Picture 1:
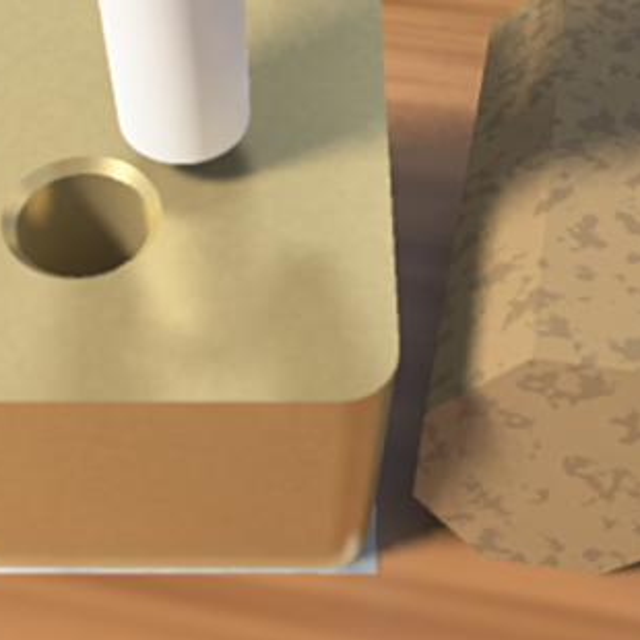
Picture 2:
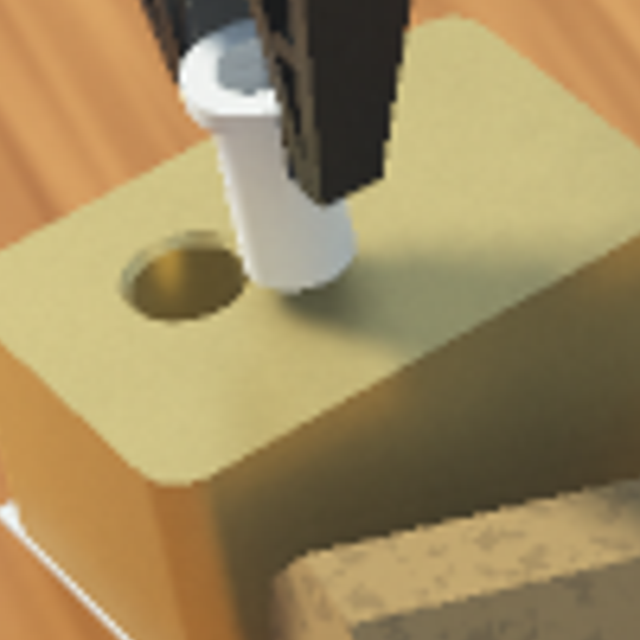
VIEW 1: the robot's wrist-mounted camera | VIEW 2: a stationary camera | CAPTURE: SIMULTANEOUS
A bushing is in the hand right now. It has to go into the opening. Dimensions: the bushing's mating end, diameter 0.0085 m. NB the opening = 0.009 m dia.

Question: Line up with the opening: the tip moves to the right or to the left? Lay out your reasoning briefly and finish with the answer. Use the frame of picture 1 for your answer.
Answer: Tip at (184, 114), opening at (81, 216)
Gap along the axis ≈ 2.5 mm
Pushed straight in, it lands at (187, 144)
Its miss has a component of 116.0 px to the right
Scale that way ≈ 15.12 px/mm
Offset = 116.0 / 15.12 = 7.7 mm
So: left
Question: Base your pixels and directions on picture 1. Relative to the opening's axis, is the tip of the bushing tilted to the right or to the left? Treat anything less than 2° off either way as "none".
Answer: none
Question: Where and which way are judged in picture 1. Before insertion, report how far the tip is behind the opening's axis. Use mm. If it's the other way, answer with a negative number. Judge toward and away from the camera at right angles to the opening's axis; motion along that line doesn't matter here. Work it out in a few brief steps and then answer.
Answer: Picture 1: tip at (184, 114), opening at (81, 216)
Picture 2: tip at (299, 253), opening at (187, 275)
Let g be the gap along the axis, d the offset away from picture 1's camera, and s the offset to the right in picture 1
s ≈ 7.7 mm
In picture 1 it looks 5.0 mm out along the axis: 0.69 g + 0.72 d - 0.05 s = 5.0
In picture 2 it looks 8.4 mm across the axis (right is positive): 0.83 d + 0.56 s = 8.4
Solving: g = 2.7 mm, d = 4.9 mm
So: 4.9
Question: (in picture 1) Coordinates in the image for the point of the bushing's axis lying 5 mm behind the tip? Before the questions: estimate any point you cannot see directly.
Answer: (178, 50)
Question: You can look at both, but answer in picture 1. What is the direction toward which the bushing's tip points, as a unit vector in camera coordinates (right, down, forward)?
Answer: [0.01, 0.43, 0.90]
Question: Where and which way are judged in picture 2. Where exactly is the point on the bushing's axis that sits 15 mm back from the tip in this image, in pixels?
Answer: (264, 95)
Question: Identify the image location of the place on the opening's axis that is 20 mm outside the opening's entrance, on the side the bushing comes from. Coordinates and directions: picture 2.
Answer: (138, 66)
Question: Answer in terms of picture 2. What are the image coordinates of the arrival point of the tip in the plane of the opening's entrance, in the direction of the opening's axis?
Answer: (305, 279)
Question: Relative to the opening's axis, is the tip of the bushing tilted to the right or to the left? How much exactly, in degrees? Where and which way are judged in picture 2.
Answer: 0°
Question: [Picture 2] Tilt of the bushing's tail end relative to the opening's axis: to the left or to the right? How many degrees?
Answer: 0°
